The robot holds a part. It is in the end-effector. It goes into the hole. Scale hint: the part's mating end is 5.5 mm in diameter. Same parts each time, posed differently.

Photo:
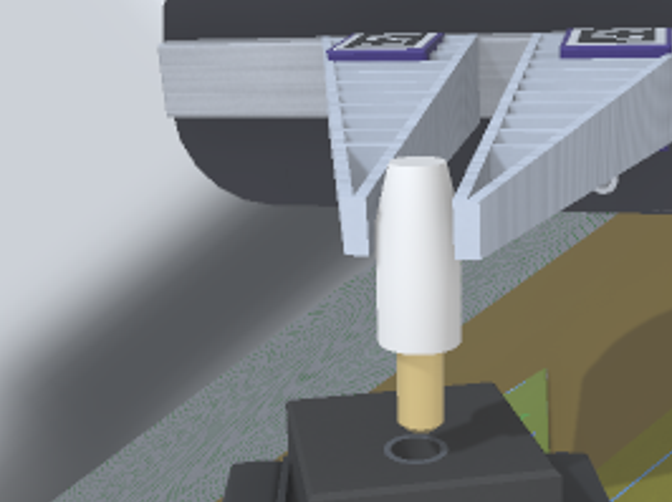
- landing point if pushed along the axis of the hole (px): (421, 452)
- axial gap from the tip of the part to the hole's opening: 3.5 mm

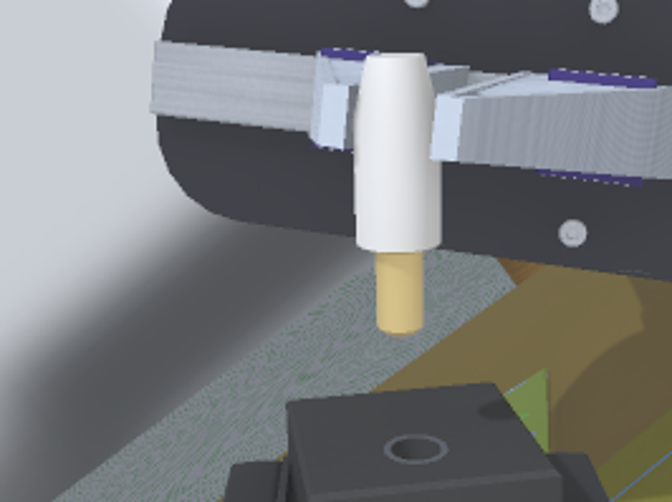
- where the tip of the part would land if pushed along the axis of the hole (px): (402, 447)
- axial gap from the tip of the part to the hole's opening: 15.1 mm

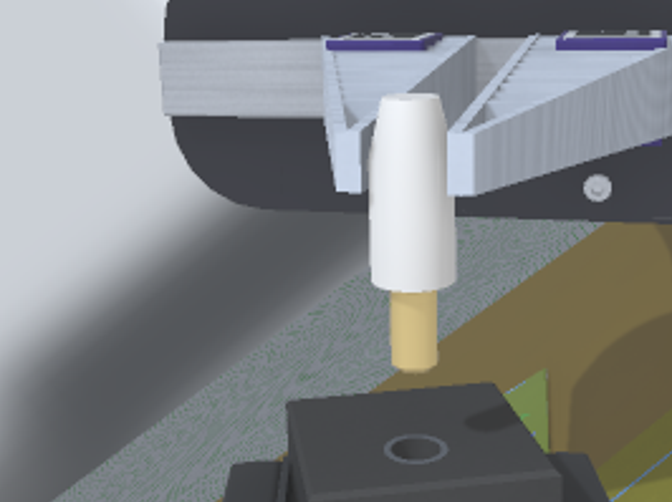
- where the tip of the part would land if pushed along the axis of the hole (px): (415, 449)
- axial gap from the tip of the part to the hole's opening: 10.6 mm

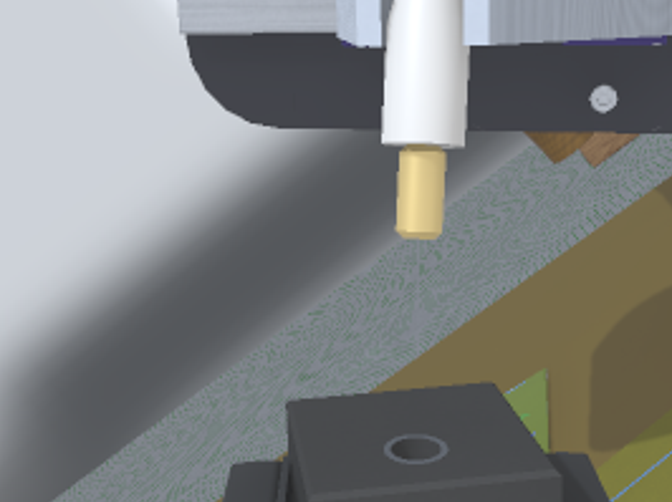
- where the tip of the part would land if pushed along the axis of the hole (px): (421, 435)
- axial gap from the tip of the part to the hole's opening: 25.5 mm

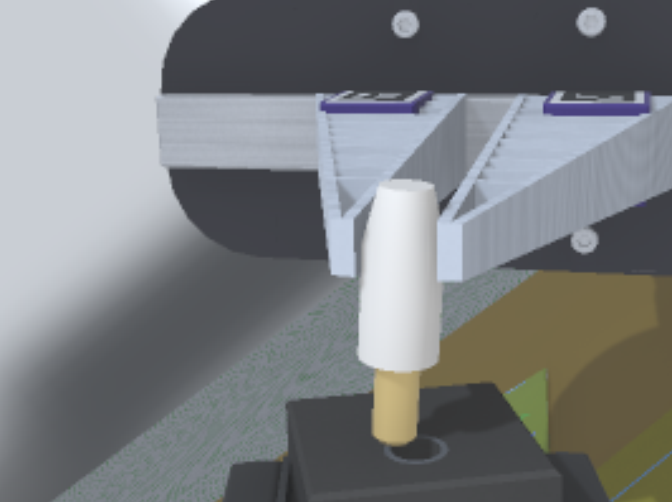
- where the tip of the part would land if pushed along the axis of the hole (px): (394, 441)
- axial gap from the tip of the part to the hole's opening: 0.3 mm

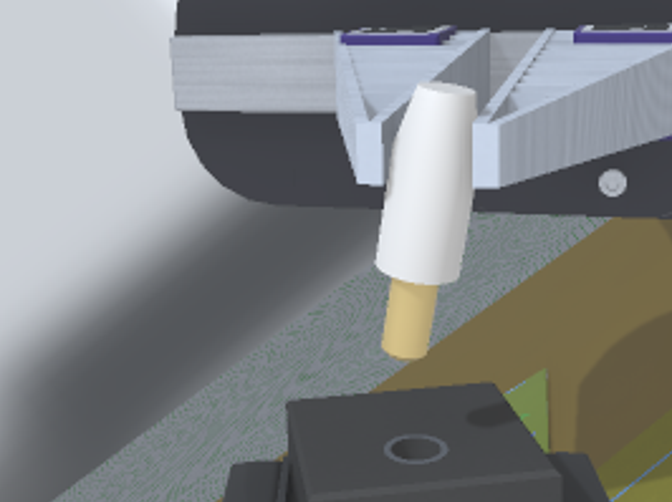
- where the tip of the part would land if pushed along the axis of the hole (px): (405, 447)
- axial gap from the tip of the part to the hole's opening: 12.1 mm

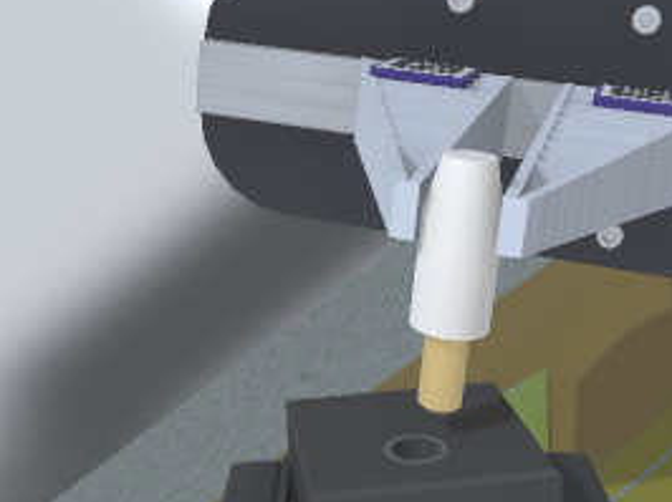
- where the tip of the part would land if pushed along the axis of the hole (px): (438, 432)
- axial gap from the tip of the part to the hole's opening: 3.4 mm

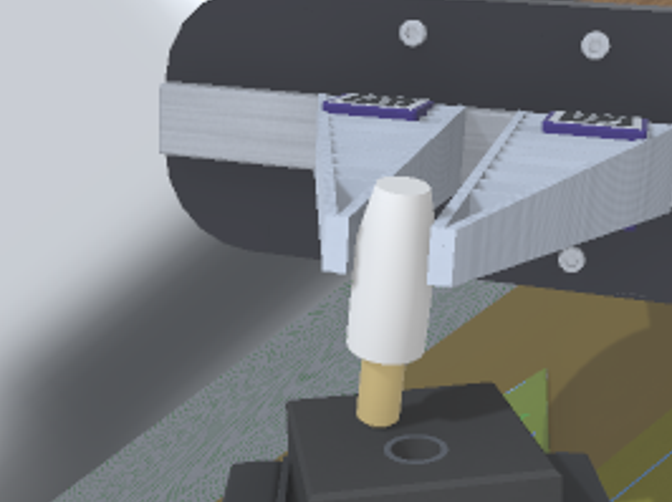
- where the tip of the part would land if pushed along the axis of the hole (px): (377, 423)
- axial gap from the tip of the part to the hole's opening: 0.5 mm
